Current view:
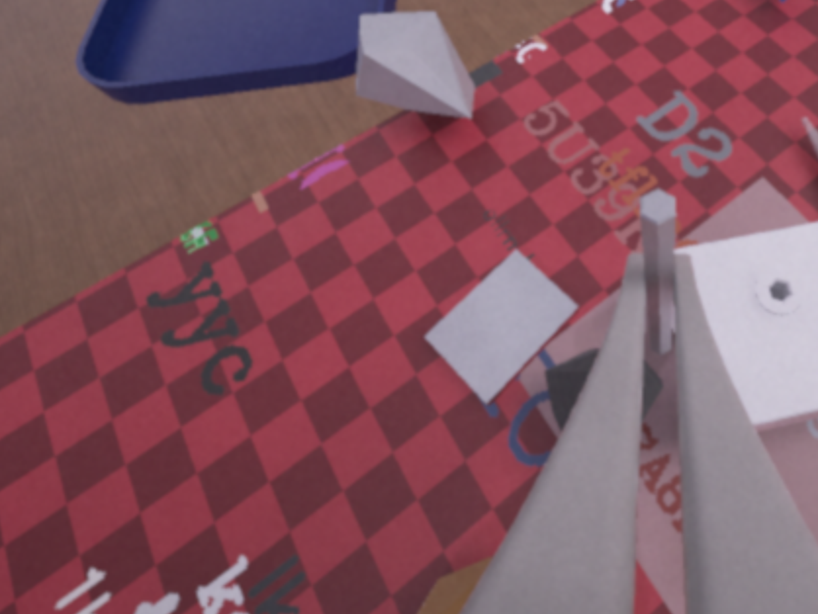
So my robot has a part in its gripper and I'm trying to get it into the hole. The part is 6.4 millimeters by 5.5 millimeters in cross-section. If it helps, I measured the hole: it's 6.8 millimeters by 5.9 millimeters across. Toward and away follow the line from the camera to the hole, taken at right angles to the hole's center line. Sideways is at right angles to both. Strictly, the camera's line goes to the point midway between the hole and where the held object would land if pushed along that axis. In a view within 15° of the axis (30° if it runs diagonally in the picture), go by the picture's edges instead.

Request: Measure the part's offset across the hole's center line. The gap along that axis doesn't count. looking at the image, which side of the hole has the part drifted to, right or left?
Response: left

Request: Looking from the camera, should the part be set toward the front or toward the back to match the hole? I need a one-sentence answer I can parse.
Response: It should be set toward the back.

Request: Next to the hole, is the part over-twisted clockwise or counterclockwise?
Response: clockwise

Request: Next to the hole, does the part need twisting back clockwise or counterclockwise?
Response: counterclockwise

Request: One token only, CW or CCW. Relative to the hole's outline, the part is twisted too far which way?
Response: CW
